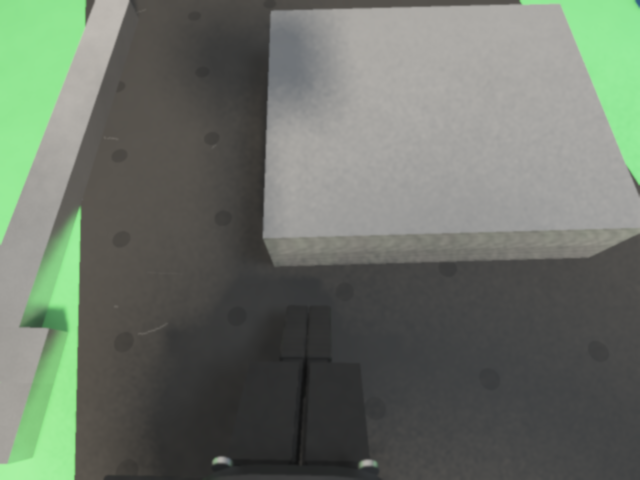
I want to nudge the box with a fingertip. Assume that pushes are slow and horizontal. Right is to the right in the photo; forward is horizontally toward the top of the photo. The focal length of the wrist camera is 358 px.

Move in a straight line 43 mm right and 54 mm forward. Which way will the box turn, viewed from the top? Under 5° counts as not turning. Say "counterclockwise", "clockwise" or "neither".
neither

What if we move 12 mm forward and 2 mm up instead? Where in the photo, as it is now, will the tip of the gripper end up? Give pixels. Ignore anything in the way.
(309, 297)

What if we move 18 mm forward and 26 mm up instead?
(307, 267)
